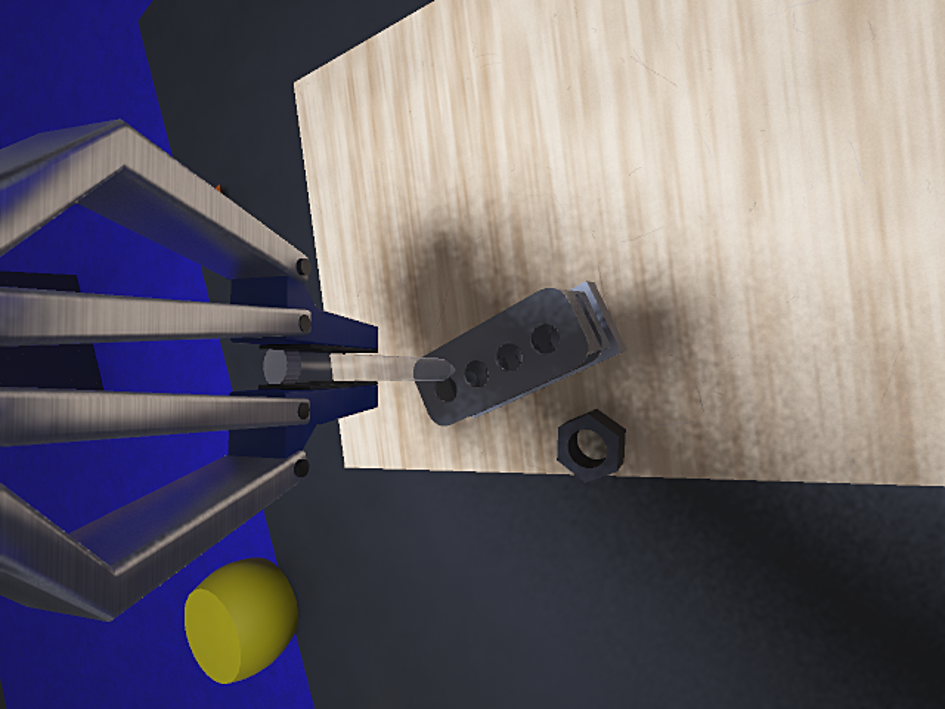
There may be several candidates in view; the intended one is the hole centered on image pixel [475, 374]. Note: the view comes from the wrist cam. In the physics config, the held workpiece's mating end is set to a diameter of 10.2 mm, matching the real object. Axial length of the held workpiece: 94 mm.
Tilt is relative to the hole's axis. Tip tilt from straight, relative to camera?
2.9° toward the camera.
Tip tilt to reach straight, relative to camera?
2.9° away from the camera.
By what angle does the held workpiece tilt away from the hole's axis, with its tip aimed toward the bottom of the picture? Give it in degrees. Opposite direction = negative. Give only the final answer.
7.9
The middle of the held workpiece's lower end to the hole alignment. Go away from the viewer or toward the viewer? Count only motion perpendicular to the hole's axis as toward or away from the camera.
Toward
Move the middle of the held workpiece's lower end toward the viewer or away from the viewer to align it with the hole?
Toward
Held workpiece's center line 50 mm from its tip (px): (377, 368)
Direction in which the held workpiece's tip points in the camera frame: [0.56, 0.04, 0.83]
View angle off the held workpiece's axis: 36.4°
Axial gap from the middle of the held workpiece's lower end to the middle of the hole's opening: 8.6 mm
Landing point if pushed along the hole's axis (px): (462, 368)
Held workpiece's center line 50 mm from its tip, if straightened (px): (385, 384)
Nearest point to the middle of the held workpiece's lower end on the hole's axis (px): (466, 376)
